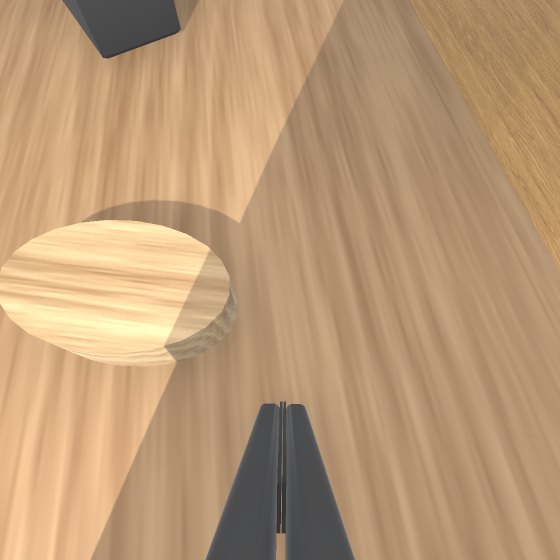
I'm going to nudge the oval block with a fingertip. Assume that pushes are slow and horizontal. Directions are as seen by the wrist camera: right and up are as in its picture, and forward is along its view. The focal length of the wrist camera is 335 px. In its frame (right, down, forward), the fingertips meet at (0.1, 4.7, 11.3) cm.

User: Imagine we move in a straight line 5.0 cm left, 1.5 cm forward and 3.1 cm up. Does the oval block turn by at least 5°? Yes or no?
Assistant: No

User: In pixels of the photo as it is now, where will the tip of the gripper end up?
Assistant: (151, 322)

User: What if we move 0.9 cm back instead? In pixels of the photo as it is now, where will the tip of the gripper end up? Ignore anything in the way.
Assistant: (282, 433)

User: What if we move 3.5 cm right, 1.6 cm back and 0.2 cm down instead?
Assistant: (402, 449)

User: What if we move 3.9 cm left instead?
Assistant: (166, 420)

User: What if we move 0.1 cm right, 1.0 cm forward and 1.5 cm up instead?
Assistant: (285, 369)
